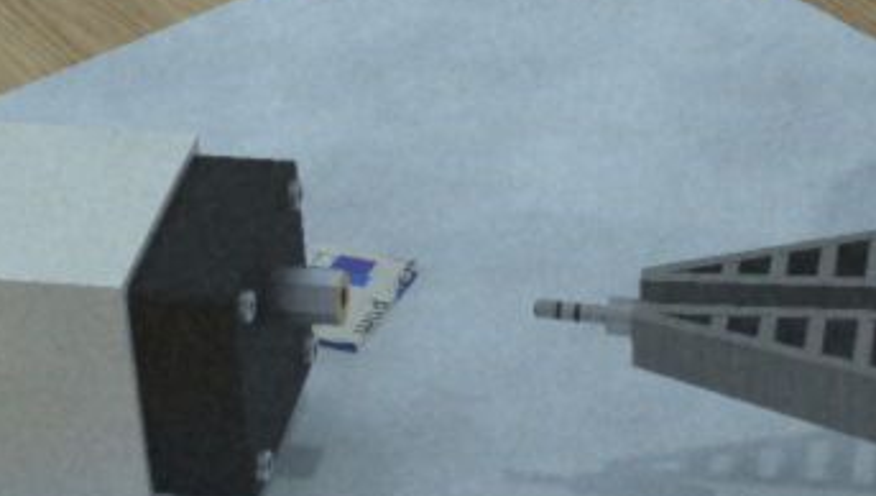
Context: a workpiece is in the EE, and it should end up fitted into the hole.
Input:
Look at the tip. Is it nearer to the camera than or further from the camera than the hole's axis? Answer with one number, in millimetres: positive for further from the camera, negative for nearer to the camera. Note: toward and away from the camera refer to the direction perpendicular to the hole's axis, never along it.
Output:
0

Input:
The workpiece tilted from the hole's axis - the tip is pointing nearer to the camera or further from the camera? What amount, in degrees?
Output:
Hard to tell from this view: somewhere between 23° nearer and 6° further. I'd look again from closer, or from another side.

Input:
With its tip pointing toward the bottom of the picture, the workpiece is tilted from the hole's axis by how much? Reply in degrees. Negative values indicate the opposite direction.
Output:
-2
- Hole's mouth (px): (343, 298)
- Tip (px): (535, 308)
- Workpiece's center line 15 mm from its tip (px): (614, 315)
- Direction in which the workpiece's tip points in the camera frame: [-0.98, -0.09, 0.18]
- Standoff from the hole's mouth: 36 mm
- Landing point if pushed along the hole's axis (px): (343, 295)
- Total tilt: 3°
